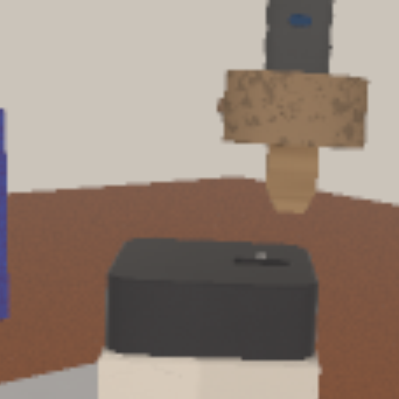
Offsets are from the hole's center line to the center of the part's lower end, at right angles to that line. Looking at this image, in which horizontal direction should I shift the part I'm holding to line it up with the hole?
To the left.
